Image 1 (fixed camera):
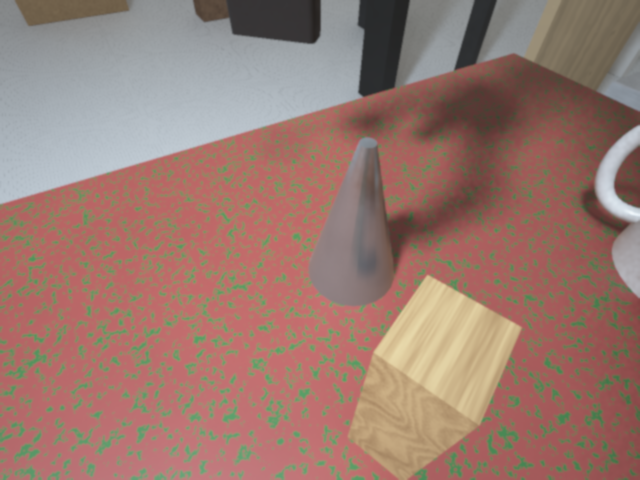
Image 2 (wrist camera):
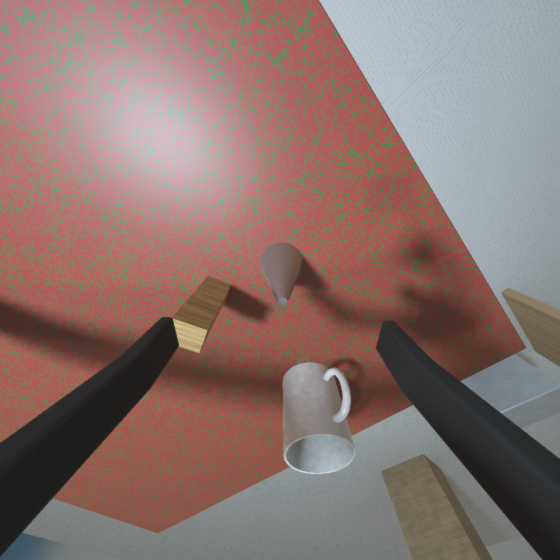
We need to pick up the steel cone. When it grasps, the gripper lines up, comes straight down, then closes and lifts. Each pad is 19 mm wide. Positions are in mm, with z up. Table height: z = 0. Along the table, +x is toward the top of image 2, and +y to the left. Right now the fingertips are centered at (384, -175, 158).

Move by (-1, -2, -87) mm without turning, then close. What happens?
It slips out as the fingers close.

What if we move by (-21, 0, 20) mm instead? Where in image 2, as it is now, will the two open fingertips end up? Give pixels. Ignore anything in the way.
(165, 396) and (389, 399)

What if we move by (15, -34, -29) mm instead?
(247, 282) and (416, 285)
